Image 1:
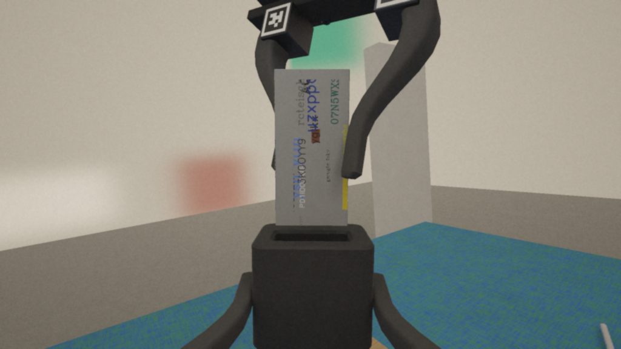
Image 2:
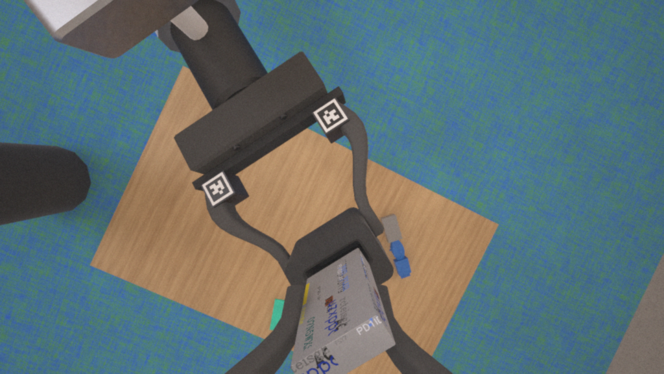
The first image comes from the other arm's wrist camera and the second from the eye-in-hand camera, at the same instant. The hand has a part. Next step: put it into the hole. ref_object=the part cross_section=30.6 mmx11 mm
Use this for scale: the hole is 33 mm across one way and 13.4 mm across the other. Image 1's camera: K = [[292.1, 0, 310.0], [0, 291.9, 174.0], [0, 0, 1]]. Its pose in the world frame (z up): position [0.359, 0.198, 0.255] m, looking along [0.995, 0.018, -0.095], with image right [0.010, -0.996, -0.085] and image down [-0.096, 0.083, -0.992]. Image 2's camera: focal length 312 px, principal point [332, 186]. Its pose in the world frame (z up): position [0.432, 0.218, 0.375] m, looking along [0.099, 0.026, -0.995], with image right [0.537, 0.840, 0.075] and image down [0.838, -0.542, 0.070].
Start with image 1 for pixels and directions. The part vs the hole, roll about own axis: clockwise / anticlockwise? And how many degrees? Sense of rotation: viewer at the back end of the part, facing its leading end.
0°

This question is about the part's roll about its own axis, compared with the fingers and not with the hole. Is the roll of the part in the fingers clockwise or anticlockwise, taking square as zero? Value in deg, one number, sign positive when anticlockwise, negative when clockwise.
+32
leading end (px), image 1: [311, 222]
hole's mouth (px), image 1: [311, 235]
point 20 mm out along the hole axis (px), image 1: [311, 190]
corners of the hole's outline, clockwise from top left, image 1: [276, 230], [347, 231], [350, 240], [272, 239]
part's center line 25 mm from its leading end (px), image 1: [311, 166]
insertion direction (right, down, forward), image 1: [0.00, 1.00, 0.10]
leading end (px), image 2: [338, 272]
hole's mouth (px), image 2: [337, 267]
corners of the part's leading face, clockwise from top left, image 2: [306, 279], [358, 247], [369, 265], [318, 296]
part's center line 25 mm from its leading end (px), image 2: [339, 295]
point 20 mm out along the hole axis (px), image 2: [338, 283]
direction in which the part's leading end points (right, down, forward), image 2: [0.00, -0.11, 0.99]
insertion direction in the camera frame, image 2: [0.00, -0.12, 0.99]
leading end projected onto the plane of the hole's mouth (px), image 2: [338, 268]
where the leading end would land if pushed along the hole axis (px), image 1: [311, 235]
